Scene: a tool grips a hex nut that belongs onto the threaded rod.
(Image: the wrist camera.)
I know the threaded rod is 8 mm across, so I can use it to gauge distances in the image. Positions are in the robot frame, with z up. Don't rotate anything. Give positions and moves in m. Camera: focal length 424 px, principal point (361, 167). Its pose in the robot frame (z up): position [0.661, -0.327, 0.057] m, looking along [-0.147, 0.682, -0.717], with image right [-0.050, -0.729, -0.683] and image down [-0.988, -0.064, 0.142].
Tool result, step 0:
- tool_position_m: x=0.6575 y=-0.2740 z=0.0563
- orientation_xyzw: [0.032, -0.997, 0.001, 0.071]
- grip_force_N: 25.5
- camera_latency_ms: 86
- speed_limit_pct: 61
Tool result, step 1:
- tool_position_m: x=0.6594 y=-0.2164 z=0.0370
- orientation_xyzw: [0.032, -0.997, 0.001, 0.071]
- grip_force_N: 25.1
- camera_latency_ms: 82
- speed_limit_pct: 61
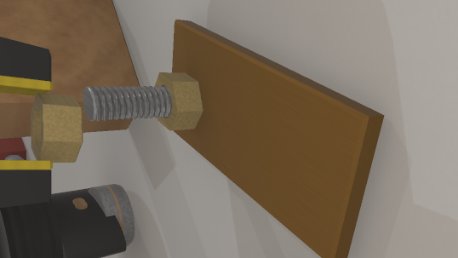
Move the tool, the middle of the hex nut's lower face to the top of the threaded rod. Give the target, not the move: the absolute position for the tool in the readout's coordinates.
x=0.6648 y=-0.2167 z=0.0339
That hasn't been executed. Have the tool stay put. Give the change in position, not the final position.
x=0.0000 y=0.0000 z=0.0000
